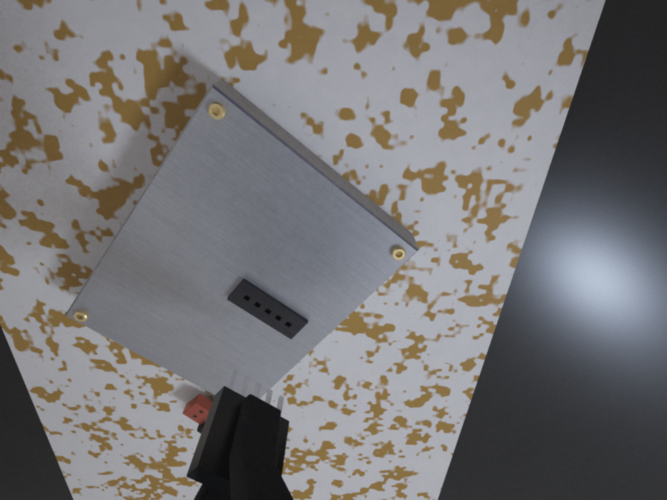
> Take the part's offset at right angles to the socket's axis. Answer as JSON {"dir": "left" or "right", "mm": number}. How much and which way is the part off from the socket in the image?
{"dir": "right", "mm": 2.9}
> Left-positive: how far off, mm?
-2.9 mm
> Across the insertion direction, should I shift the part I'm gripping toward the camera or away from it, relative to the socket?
I should shift it toward the camera.
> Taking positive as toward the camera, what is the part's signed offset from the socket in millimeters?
-12.8 mm
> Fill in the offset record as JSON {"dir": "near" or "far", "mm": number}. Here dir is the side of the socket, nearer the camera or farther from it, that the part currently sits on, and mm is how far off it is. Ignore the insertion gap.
{"dir": "far", "mm": 12.8}
